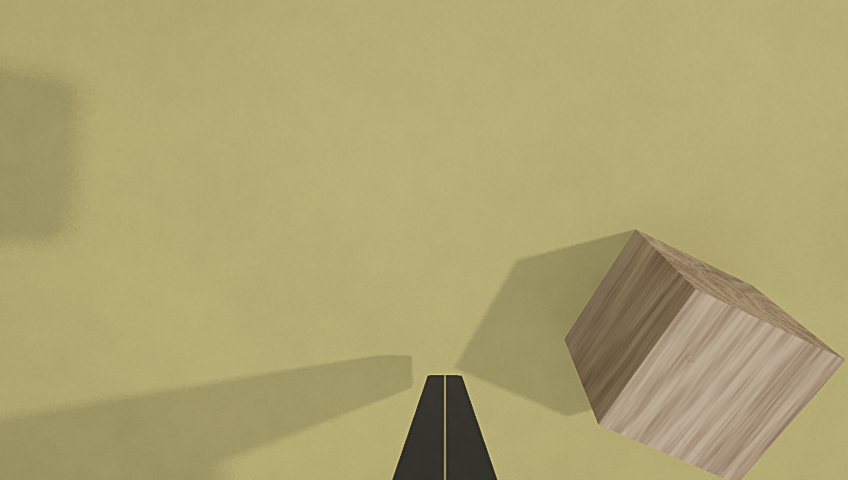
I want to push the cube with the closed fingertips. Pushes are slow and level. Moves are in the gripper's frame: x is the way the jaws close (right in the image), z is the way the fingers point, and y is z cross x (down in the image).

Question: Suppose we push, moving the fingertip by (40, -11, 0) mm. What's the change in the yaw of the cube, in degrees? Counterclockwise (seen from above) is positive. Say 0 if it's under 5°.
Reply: 0

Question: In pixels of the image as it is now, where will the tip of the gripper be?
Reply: (622, 351)

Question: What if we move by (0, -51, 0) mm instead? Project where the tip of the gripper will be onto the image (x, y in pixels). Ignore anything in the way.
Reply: (444, 175)

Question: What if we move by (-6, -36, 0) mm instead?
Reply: (415, 247)

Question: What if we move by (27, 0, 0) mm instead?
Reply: (561, 390)
